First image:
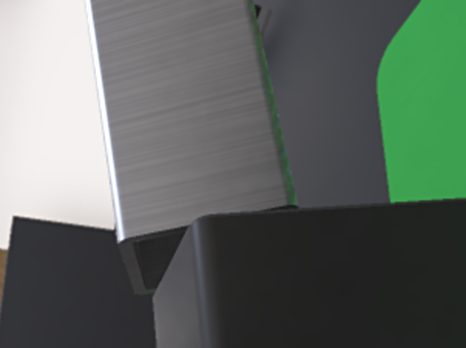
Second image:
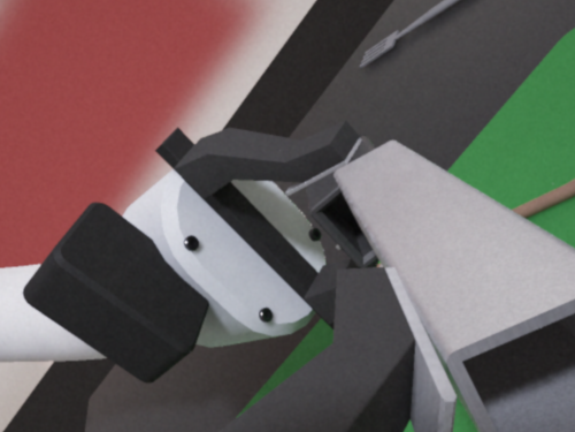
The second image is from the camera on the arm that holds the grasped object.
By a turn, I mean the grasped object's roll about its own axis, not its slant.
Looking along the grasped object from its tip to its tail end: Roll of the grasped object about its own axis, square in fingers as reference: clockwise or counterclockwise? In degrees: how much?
Clockwise, 26°
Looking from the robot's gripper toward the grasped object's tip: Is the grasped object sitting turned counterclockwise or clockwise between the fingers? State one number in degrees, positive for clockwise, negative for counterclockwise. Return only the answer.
-26
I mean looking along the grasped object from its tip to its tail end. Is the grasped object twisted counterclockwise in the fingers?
No
